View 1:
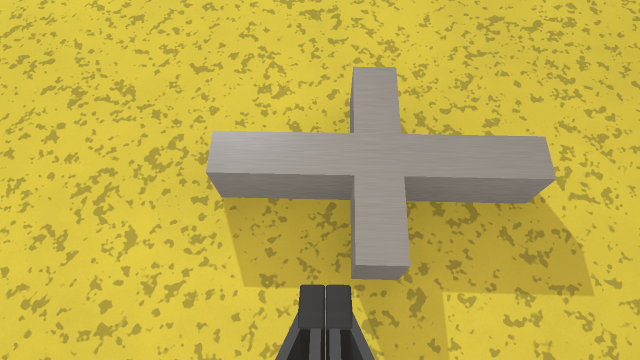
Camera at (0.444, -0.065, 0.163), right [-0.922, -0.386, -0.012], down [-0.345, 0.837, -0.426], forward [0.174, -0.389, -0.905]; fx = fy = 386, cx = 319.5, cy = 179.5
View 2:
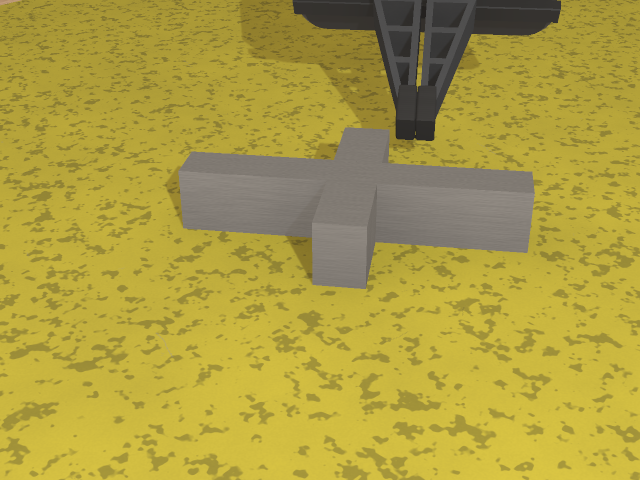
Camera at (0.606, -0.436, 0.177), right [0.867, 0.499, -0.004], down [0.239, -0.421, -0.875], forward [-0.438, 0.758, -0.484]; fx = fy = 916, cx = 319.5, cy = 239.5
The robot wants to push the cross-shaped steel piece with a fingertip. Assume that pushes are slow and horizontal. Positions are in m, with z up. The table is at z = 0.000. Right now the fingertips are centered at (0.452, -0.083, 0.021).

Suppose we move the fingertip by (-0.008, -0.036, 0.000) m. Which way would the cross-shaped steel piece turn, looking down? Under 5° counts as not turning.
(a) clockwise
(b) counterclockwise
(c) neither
b
